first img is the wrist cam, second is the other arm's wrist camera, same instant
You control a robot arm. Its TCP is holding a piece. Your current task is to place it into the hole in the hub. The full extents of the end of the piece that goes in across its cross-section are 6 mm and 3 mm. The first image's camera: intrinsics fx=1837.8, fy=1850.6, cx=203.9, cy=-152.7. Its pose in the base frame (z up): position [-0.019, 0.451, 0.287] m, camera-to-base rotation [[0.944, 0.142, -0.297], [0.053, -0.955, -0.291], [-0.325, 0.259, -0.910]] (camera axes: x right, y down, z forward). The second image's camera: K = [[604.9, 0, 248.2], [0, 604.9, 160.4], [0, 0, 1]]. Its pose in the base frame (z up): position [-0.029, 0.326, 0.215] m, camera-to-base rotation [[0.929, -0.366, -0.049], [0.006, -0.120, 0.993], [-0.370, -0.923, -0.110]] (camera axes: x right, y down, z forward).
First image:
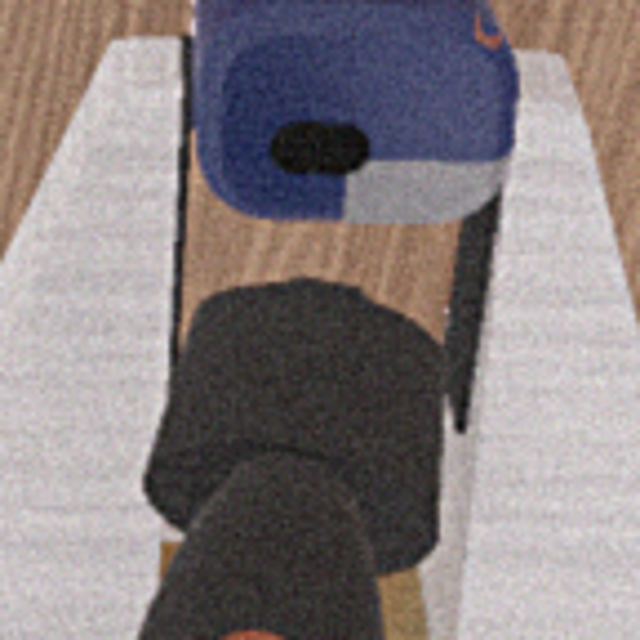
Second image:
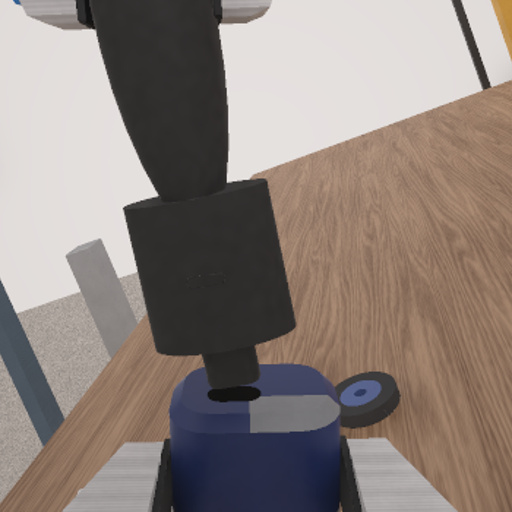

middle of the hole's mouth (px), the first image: (320, 148)
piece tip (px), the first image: (326, 300)
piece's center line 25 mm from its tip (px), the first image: (281, 551)
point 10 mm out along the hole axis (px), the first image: (334, 223)
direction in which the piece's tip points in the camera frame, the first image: [0.15, -0.28, 0.95]
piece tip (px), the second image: (235, 380)
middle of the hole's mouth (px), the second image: (234, 393)
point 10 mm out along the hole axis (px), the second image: (232, 317)
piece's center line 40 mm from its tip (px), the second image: (157, 21)
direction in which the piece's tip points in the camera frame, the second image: [0.20, 0.97, 0.11]
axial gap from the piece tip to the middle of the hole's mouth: 5.7 mm
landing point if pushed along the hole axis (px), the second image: (236, 428)
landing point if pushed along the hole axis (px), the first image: (318, 255)
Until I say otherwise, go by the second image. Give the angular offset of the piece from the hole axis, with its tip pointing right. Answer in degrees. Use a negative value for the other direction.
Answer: 10
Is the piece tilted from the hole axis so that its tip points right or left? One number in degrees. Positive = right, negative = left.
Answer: 10
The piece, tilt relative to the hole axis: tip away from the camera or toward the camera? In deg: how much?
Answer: toward, 1 degree
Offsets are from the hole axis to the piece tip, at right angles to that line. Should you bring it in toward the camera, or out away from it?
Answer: Out away from it
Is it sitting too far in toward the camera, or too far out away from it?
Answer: Too far in toward the camera
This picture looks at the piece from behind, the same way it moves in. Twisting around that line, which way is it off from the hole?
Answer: Clockwise.
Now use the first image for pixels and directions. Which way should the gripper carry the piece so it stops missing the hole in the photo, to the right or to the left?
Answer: It should carry it to the right.
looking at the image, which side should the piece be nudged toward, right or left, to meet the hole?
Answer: right
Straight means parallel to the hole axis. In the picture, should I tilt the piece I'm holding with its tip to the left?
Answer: Yes
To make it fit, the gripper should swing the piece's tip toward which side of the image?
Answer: Left
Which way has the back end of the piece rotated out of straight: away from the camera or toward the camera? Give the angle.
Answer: Toward the camera, 3°
